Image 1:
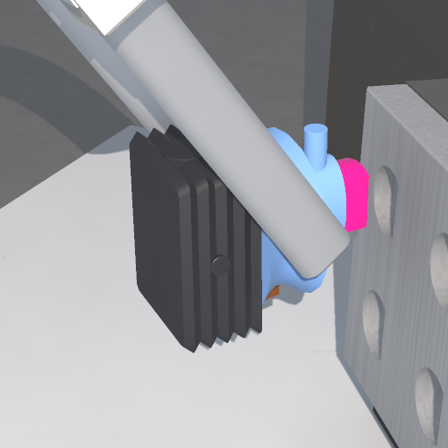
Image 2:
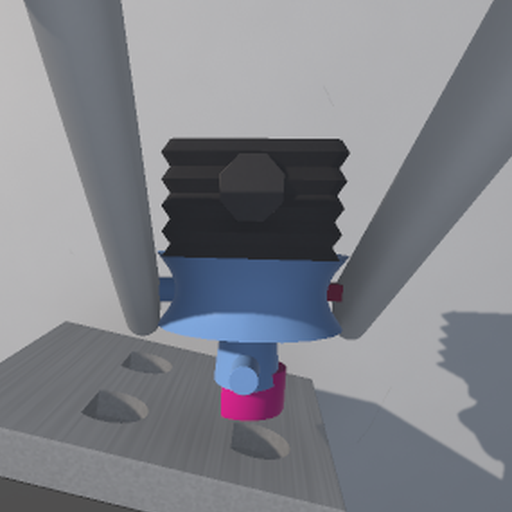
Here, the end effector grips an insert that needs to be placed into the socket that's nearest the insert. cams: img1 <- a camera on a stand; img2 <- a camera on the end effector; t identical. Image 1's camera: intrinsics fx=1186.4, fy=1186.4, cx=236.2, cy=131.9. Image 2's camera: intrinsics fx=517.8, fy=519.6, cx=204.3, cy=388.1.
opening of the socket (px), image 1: (387, 201)
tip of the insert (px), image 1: (357, 192)
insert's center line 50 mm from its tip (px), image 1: (194, 233)
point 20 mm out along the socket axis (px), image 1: (321, 207)
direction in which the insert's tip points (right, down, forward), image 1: [0.90, -0.20, 0.39]
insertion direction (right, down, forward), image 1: [0.96, -0.07, 0.25]
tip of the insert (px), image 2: (245, 408)
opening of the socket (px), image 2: (253, 439)
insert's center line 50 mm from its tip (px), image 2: (254, 206)
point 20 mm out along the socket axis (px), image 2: (271, 374)
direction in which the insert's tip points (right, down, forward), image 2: [-0.02, 0.95, 0.30]
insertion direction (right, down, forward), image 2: [-0.21, 0.91, 0.36]
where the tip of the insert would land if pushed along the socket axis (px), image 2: (235, 446)
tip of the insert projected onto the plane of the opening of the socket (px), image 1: (395, 188)

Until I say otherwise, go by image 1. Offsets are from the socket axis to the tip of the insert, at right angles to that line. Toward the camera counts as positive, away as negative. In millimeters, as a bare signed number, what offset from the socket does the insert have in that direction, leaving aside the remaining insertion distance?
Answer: 8

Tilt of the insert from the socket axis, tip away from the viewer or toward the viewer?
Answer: away

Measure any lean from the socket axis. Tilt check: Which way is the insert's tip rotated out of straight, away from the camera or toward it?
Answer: The tip is rotated 8° away from the camera.

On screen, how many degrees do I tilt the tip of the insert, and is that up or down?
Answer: 8°, down

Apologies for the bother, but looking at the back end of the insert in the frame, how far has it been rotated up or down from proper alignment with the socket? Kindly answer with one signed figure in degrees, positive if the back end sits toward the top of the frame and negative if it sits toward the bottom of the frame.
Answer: -8°

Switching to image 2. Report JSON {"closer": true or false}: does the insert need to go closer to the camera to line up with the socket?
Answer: {"closer": false}

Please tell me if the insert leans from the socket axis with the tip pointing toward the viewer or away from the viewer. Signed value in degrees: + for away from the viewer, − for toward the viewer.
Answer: -2

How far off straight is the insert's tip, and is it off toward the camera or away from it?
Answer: 2°, toward the camera
